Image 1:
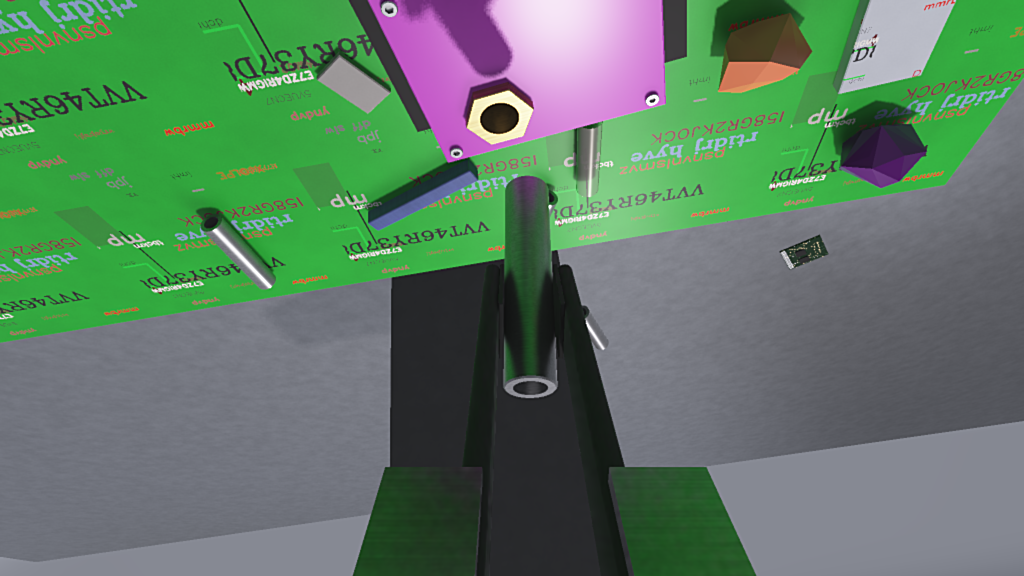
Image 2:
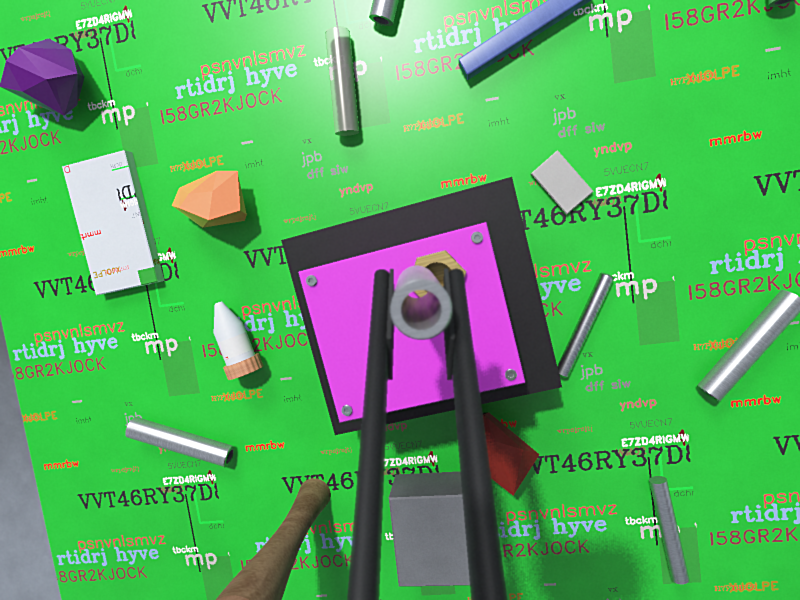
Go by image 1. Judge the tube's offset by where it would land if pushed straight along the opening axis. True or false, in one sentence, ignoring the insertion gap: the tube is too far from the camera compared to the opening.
True, it is too far from the camera.
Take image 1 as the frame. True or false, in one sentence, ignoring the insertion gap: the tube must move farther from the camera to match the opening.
False, it must not move farther from the camera.
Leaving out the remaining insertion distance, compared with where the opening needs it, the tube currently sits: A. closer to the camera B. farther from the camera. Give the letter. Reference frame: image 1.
B
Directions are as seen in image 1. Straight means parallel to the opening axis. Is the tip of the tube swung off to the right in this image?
Yes.
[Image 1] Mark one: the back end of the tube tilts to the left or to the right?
left
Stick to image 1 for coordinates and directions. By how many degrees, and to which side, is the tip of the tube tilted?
6° to the right
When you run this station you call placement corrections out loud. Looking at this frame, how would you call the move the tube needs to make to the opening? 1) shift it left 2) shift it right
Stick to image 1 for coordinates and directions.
1
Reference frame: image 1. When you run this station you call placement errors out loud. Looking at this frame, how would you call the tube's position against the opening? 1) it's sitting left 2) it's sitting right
2
